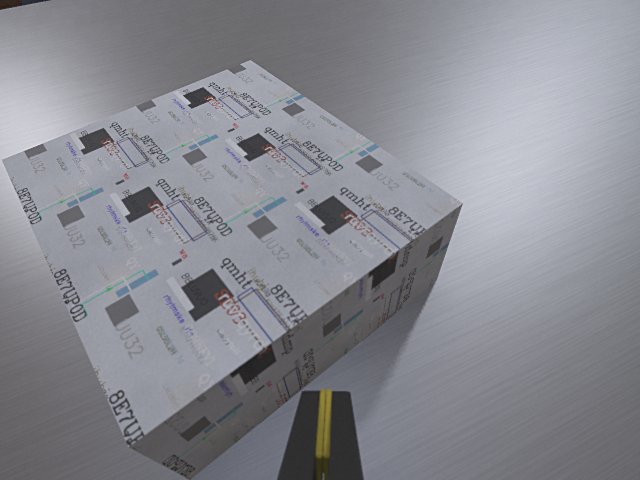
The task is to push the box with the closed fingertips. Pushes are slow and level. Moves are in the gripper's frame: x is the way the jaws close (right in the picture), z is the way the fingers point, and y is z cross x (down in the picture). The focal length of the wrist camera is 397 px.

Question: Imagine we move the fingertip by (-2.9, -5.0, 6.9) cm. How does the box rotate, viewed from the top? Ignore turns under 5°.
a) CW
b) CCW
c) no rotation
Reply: b
